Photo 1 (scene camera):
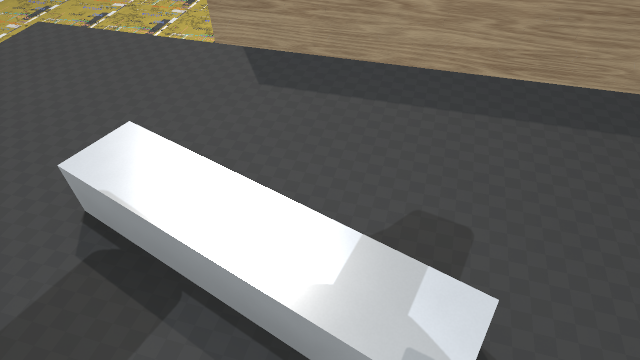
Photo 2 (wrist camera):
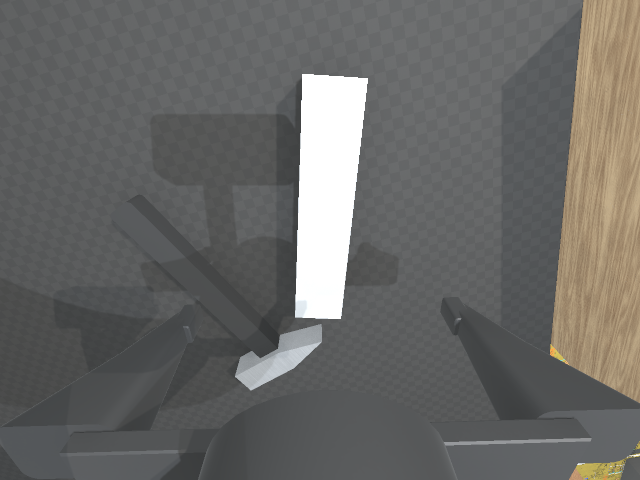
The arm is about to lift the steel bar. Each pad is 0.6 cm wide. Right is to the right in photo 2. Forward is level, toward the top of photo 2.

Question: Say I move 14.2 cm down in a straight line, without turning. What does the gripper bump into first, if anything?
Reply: The table
